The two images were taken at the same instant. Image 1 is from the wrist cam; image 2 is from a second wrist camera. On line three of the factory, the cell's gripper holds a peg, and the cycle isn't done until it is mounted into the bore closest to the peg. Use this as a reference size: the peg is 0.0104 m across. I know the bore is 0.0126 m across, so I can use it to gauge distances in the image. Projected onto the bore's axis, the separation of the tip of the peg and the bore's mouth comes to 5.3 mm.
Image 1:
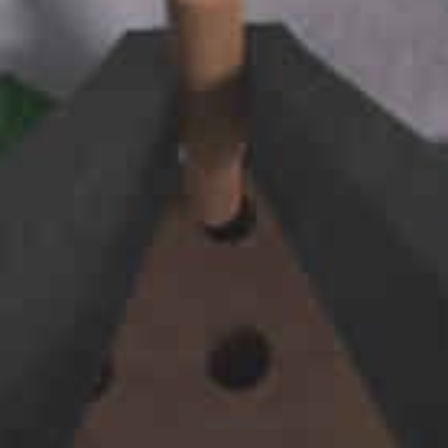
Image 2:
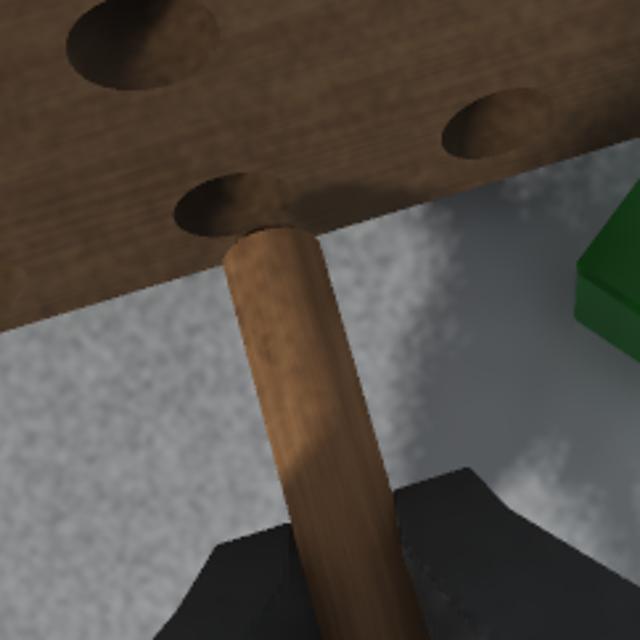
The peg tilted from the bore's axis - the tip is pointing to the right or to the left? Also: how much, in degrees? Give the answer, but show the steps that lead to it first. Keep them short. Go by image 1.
Tip at (215, 205)
50 mm back along its center line: (207, 71)
If it were straight, that would be at (205, 48)
The difference has a component of 1.1 px to the right
At about 6.47 px/mm, that's 1.1 / 6.47 = 0.2 mm
Its tail end leans asin(0.2 / 50) = 0° that way
Final answer: 0 deg

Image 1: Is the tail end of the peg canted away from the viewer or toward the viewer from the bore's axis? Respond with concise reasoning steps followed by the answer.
Tip at (215, 205)
50 mm back along its center line: (207, 71)
If it were straight, that would be at (205, 48)
The difference has a component of 22.0 px toward the viewer
At about 4.92 px/mm, that's 22.0 / 4.92 = 4.5 mm
Its tail end leans asin(4.5 / 50) = 5° that way, so its tip points away from the viewer
Final answer: toward

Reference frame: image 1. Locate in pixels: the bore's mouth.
(227, 217)

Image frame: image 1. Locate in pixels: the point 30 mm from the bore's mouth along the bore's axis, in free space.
(224, 138)

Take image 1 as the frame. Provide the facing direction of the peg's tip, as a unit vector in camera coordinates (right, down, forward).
[-0.05, 0.57, 0.82]

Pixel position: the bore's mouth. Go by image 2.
(232, 206)

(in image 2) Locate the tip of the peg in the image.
(268, 244)

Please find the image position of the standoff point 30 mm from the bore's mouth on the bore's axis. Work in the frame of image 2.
(308, 469)

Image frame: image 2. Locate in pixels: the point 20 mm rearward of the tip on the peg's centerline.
(315, 414)

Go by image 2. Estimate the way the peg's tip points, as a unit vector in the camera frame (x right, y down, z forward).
[-0.29, -0.92, 0.26]

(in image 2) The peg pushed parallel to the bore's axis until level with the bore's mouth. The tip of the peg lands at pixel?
(256, 200)

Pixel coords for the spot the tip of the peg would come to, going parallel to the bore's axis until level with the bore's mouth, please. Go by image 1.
(215, 217)

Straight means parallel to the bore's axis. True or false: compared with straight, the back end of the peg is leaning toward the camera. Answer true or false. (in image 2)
true

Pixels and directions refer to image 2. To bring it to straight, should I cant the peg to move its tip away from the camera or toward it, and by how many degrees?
Tip toward the camera, 5°
